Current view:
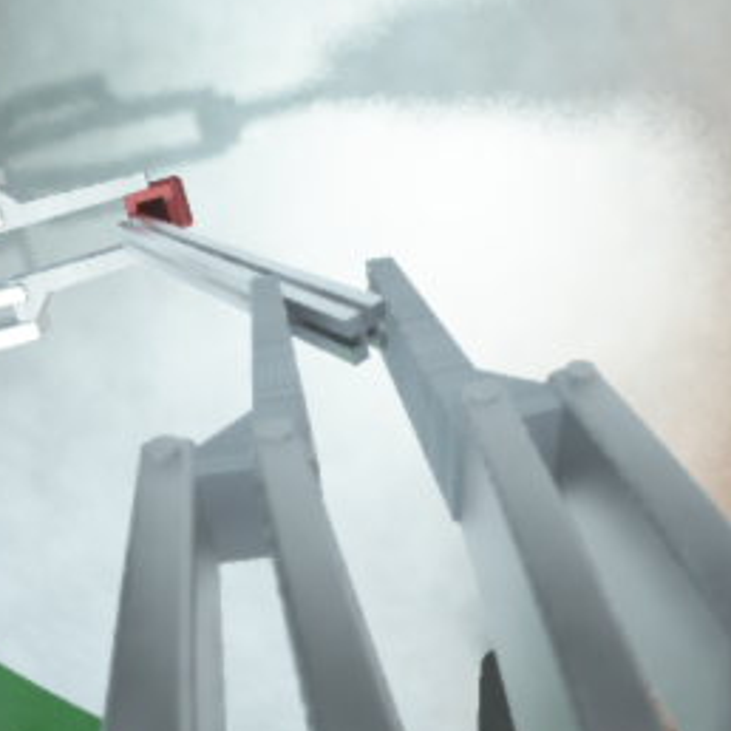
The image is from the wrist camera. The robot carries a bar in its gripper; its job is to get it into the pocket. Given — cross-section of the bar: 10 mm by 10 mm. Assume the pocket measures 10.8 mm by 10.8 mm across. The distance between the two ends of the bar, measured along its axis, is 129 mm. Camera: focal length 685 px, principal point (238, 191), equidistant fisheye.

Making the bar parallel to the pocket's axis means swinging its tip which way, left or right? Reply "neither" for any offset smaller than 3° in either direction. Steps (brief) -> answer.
Tip at (132, 232)
50 mm back along its center line: (192, 258)
If it were straight, that would be at (100, 258)
The difference has a component of 87.8 px right
At about 3.51 px/mm, that's 87.8 / 3.51 = 25.0 mm
Its back end leans asin(25.0 / 50) = 30° that way, so its tip points left
=> Right

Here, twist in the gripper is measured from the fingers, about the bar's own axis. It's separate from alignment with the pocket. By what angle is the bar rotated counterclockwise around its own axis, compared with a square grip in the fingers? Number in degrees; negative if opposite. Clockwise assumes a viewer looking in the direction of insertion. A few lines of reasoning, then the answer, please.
Across its tip, its midline runs from (128, 219) to (136, 245)
Square in the fingers, that would run from (129, 218) to (134, 246)
So it's rolled about 8° counterclockwise
=> 8

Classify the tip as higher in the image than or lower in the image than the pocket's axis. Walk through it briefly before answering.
Tip at (132, 232), pocket at (153, 213)
Gap along the axis ≈ 5.2 mm
Pushed straight in, it lands at (134, 230)
Its miss has a component of 16.5 px down in the image
Scale that way ≈ 2.79 px/mm
Offset = 16.5 / 2.79 = 5.9 mm
=> Lower
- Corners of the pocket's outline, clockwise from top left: (134, 203), (163, 195), (171, 224), (143, 232)
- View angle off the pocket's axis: 11°
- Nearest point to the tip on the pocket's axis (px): (151, 215)
